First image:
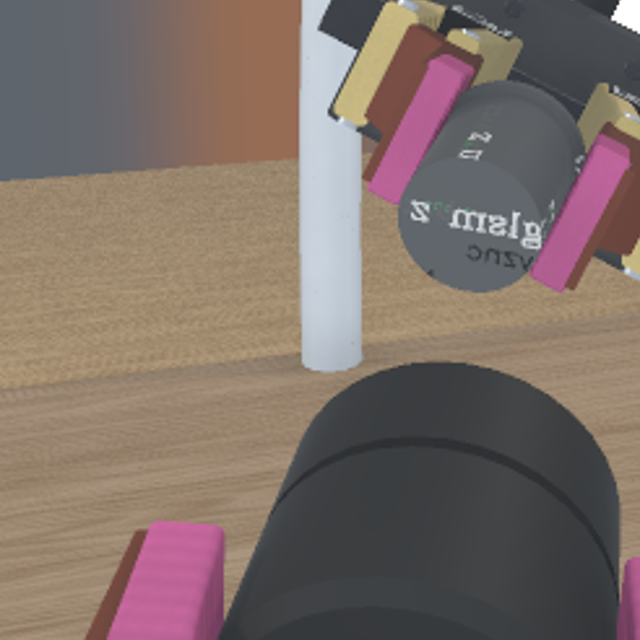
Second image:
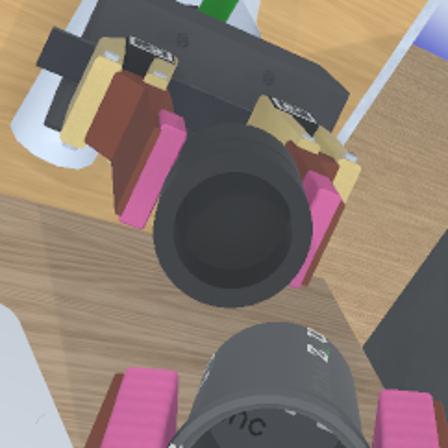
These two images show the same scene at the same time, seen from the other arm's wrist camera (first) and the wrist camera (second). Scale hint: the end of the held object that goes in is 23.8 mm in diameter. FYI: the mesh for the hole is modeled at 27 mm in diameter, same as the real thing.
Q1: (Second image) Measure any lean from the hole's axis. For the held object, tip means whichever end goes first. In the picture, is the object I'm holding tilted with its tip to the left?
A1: No

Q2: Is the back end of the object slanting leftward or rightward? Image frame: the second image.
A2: It slants leftward.

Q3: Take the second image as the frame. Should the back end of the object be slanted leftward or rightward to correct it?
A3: It should be slanted rightward.

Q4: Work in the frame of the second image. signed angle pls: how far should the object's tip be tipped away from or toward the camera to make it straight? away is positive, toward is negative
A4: -4°

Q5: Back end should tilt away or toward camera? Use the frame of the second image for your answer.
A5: away

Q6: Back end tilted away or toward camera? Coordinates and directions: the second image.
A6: toward

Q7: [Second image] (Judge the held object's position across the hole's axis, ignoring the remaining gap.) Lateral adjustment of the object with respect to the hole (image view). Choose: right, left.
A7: Left

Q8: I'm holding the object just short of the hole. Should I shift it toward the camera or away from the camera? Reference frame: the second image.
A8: I should shift it toward the camera.

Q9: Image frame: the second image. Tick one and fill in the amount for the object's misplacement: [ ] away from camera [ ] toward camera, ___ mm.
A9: Away from camera, 4.0 mm

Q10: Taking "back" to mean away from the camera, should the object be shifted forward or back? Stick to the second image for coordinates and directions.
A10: forward
